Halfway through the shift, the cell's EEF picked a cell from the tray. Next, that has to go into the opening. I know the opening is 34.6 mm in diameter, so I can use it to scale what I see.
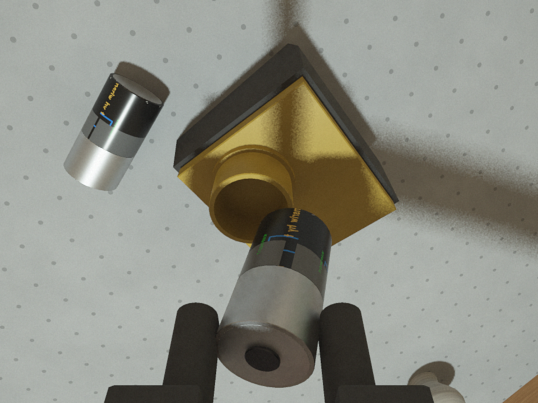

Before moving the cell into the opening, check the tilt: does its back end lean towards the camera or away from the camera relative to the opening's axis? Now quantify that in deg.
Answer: 1° away
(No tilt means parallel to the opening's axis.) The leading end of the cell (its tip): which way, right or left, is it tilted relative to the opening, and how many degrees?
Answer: Right, 12°
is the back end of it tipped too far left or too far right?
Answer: left
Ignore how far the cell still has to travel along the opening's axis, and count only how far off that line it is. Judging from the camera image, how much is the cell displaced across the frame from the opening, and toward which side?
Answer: 19 mm toward the right
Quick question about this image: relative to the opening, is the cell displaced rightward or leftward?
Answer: It's displaced rightward.
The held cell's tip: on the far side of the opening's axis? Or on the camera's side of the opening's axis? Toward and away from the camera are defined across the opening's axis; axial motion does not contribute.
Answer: far side
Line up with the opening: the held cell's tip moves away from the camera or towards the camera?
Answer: towards
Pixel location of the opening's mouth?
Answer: (251, 210)
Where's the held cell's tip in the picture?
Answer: (294, 238)
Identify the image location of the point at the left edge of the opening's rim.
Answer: (213, 210)
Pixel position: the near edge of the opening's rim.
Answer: (250, 178)
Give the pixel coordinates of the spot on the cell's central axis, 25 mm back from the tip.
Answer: (283, 277)
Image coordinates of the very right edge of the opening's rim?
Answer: (288, 210)
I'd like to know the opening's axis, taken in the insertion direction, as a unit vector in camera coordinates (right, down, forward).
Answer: [0.01, -0.54, 0.84]
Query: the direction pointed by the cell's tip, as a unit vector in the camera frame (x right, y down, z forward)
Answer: [0.21, -0.54, 0.81]
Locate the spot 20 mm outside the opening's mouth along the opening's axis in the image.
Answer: (248, 237)
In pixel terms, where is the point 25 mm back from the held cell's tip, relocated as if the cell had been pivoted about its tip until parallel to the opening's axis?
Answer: (297, 278)
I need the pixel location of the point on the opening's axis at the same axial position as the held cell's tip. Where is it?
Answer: (249, 228)
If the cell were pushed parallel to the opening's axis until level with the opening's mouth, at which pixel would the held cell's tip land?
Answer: (292, 220)
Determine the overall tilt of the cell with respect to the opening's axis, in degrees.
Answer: 12
